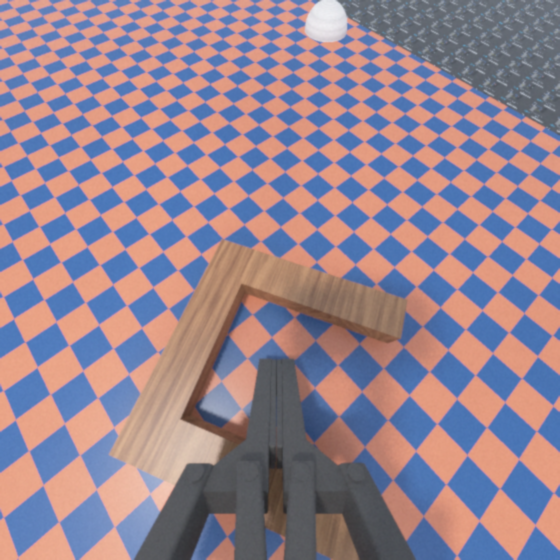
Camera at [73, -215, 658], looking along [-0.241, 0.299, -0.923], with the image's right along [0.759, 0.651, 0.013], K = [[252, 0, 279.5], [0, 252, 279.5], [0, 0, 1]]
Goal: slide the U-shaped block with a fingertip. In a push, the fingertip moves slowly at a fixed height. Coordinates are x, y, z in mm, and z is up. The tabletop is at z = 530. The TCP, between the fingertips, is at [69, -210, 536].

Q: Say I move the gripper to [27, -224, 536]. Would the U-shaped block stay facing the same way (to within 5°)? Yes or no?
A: Yes

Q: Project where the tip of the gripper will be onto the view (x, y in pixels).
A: [192, 331]

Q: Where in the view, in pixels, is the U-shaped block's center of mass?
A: [256, 361]

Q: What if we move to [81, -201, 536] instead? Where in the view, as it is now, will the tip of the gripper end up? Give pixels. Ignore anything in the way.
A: [310, 370]

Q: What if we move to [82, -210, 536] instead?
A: [298, 389]

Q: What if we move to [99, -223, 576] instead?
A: [332, 478]
